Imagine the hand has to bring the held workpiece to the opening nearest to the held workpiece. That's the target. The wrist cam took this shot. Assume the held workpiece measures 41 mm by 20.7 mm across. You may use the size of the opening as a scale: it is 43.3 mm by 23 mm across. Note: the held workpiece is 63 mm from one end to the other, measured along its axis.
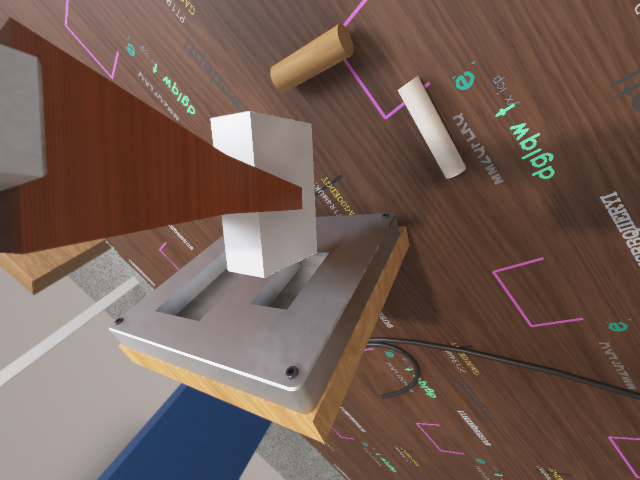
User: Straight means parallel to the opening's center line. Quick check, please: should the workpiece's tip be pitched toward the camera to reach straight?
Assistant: No
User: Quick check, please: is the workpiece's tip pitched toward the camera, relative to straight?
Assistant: Yes
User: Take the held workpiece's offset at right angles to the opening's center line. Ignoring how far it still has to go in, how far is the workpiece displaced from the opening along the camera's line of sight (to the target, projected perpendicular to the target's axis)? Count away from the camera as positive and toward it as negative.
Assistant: -3.8 mm
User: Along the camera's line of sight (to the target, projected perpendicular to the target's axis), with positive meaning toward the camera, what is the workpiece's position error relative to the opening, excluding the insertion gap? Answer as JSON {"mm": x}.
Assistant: {"mm": 3.8}
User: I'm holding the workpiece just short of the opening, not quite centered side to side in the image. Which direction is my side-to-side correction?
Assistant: Rightward.
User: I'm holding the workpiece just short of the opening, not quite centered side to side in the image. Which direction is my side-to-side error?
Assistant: Leftward.
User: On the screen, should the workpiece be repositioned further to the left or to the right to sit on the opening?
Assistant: It should be repositioned further to the right.
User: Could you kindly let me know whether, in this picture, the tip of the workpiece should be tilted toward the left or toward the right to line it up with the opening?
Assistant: The tip should be tilted toward the right.
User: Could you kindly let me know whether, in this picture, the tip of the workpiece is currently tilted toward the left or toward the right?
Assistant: The tip is tilted toward the left.
